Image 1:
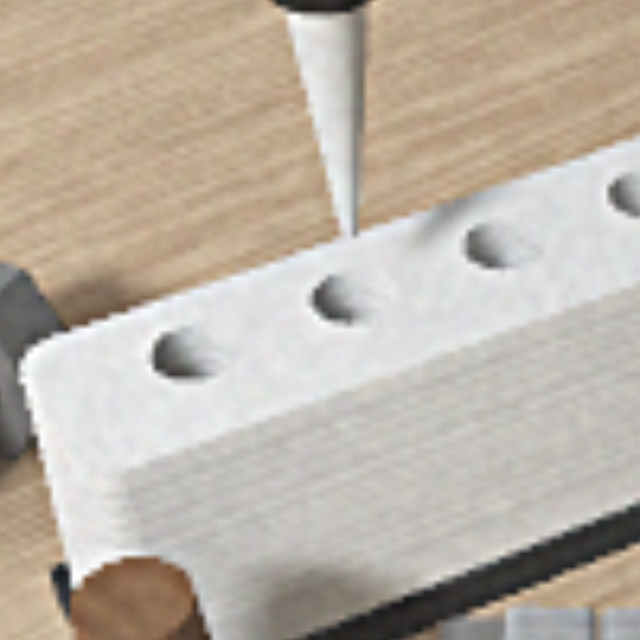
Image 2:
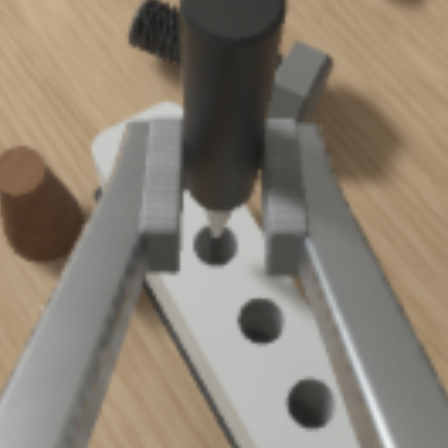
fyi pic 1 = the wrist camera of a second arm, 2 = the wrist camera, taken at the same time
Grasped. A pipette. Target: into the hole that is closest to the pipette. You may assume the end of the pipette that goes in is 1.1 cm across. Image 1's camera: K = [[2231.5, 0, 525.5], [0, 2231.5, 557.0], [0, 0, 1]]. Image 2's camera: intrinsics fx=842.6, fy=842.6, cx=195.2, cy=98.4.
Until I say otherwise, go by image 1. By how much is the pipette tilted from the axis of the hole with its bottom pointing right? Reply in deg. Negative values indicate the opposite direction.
0
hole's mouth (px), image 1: (354, 296)
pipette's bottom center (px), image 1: (350, 233)
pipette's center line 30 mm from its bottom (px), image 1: (330, 38)
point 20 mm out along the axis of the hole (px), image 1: (341, 176)
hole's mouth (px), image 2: (215, 244)
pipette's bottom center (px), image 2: (216, 233)
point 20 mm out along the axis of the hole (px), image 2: (217, 220)
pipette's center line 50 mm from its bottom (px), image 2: (222, 156)
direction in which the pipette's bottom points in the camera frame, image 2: [0.00, 0.46, 0.89]
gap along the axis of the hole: 11 mm
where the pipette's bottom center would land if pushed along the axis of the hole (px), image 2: (215, 246)
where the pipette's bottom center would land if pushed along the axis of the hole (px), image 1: (356, 296)
